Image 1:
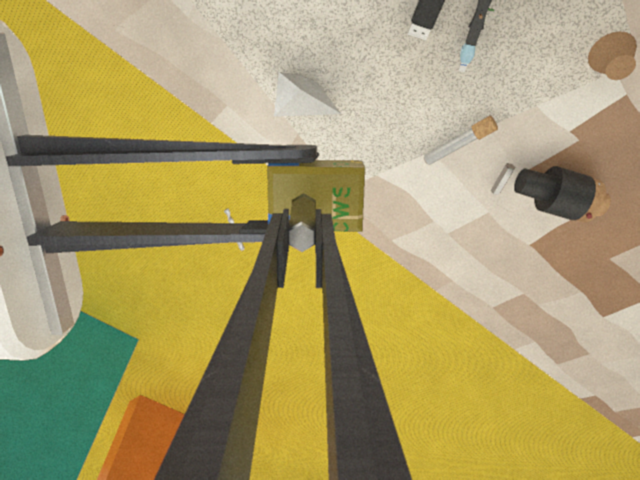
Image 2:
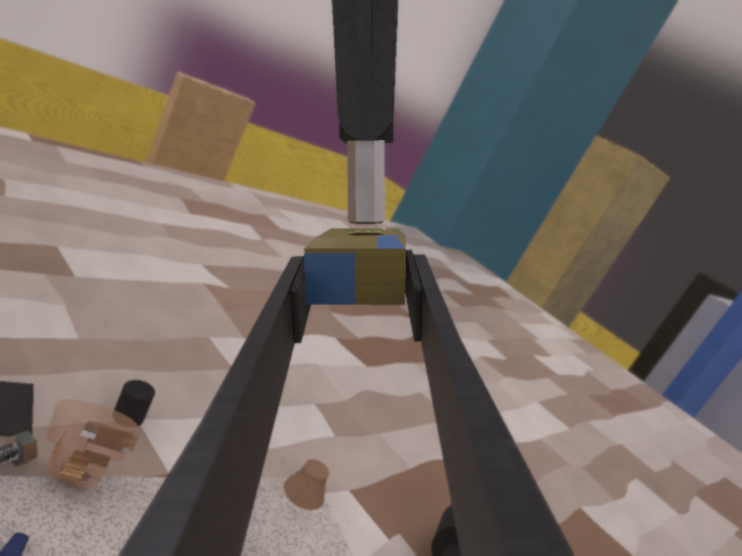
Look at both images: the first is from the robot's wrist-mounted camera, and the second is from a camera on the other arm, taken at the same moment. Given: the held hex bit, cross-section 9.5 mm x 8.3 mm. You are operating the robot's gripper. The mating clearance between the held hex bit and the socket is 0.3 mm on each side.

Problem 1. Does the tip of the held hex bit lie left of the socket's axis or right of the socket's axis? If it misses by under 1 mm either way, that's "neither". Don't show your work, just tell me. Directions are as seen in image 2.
neither
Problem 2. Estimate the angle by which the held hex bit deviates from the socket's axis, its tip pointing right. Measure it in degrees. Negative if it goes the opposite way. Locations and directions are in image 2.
0
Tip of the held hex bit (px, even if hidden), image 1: (303, 208)
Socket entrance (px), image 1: (303, 206)
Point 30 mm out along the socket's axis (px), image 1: (301, 233)
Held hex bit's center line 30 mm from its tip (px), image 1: (301, 236)
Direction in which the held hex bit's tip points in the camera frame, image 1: [-0.01, -0.34, 0.94]
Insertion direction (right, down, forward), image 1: [-0.01, -0.34, 0.94]
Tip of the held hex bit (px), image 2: (366, 223)
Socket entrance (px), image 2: (366, 234)
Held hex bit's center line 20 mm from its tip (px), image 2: (365, 144)
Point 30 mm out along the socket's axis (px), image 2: (365, 115)
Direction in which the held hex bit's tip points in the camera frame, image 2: [0.00, 0.99, 0.16]
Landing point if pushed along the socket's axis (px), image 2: (366, 234)
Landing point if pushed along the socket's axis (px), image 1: (303, 206)
